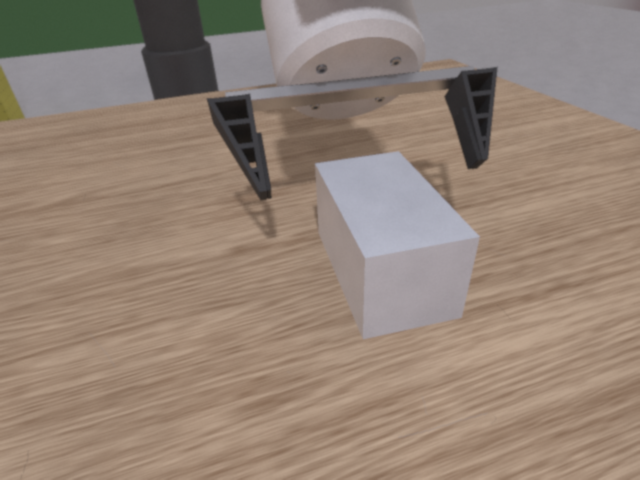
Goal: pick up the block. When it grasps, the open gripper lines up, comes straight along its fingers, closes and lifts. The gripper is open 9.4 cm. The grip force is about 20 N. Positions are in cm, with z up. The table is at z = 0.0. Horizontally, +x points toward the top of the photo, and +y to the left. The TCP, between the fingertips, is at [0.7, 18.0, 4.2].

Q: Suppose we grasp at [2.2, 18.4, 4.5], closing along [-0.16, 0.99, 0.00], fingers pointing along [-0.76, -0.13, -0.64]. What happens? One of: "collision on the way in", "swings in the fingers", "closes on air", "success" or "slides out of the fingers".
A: slides out of the fingers
